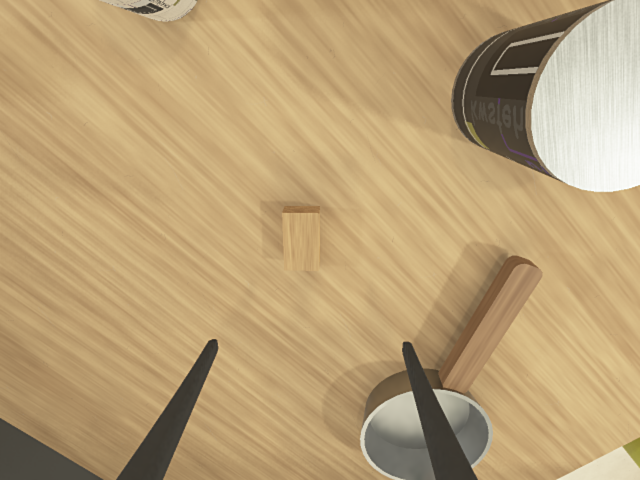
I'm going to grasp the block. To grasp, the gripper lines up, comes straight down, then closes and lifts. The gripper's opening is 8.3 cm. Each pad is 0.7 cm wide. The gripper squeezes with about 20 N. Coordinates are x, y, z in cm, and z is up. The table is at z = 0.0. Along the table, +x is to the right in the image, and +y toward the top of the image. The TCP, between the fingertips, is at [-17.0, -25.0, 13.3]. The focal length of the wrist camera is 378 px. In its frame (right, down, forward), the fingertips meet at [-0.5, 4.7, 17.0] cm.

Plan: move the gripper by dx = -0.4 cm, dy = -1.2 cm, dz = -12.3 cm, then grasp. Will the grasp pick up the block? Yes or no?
Yes

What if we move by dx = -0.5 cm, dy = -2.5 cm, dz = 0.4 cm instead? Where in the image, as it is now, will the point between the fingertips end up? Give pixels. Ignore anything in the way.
[299, 394]

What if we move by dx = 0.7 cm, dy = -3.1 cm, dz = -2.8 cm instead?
[325, 358]

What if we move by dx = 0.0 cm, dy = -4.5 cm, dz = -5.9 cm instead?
[315, 344]

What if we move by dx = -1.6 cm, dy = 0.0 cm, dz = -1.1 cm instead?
[278, 330]
